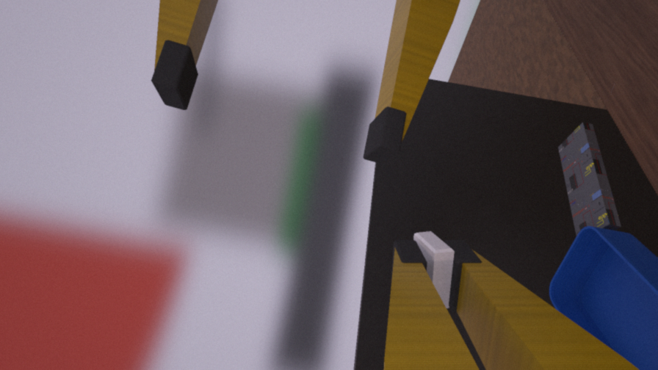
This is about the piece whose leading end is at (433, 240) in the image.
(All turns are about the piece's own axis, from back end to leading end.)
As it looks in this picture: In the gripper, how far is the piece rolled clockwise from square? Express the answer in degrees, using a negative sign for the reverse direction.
-12

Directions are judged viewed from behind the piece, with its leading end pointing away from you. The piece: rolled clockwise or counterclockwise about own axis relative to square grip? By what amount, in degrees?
clockwise, 12°

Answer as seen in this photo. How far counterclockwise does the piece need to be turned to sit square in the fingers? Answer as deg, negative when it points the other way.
-12
